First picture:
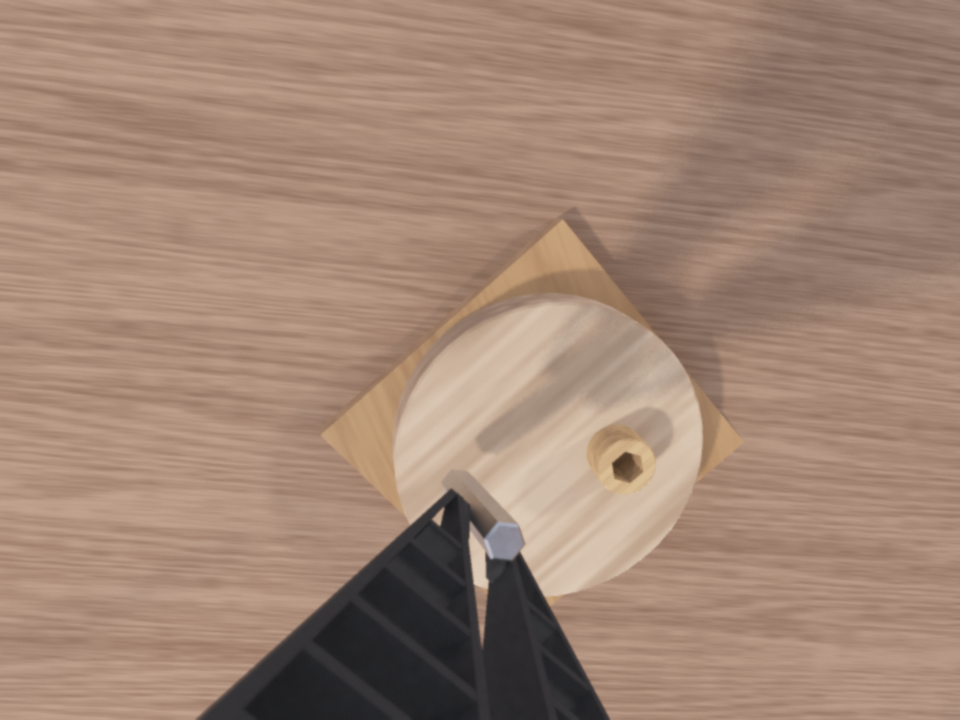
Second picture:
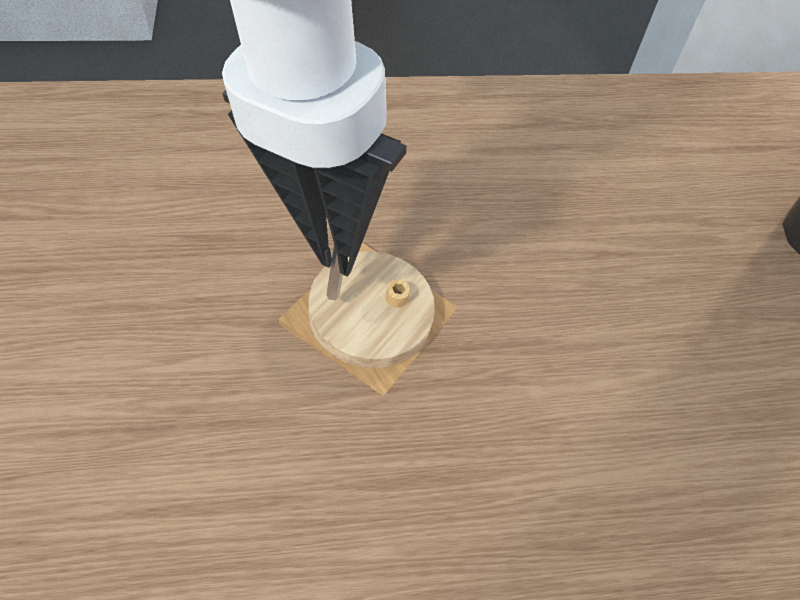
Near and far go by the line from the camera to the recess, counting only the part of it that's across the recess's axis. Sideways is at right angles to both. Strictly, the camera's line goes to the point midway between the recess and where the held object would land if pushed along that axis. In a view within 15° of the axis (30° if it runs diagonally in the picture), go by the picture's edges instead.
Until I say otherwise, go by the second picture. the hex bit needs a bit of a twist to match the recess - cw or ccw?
cw
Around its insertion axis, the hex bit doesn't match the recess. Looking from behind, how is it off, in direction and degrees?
Counter-clockwise by 6.1°
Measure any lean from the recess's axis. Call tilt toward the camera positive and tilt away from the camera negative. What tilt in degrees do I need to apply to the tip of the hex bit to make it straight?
-11.0°
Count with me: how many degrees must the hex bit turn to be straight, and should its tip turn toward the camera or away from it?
11.0 degrees, away from the camera.
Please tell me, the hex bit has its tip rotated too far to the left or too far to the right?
Too far to the left.
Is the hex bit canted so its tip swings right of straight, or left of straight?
Left
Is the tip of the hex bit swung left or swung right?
It's swung left.
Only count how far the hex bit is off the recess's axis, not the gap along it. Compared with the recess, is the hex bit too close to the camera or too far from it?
Too close
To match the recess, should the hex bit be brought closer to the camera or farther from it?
Farther
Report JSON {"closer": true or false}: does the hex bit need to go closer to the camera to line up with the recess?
{"closer": false}
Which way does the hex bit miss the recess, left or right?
left
